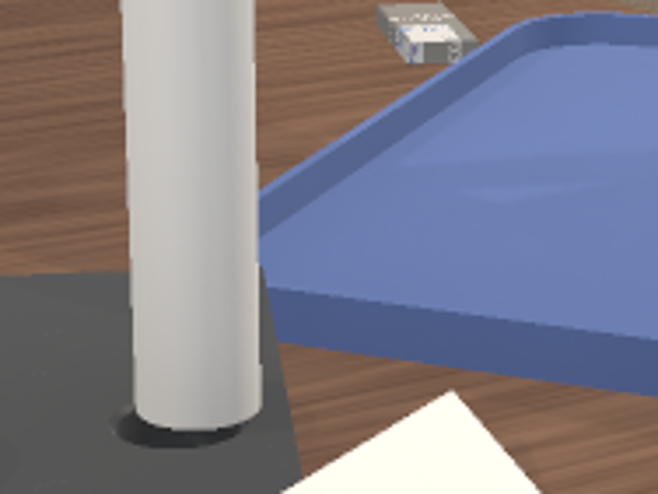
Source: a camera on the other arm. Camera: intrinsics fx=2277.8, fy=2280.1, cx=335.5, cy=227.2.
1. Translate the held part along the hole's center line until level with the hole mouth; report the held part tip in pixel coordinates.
[198, 414]
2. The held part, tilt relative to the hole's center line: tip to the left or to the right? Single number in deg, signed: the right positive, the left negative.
0
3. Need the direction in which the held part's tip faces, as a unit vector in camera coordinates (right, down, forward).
[0.01, 0.95, 0.31]
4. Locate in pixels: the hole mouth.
[178, 421]
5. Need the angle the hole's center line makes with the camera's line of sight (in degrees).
67 deg
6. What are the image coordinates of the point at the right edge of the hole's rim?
[242, 419]
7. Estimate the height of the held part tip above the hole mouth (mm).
1.1 mm
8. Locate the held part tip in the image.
[198, 405]
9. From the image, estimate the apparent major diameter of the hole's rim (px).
128 px
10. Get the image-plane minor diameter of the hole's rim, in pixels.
49 px
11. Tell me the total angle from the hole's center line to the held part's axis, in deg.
0 deg
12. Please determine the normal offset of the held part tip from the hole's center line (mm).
3.2 mm
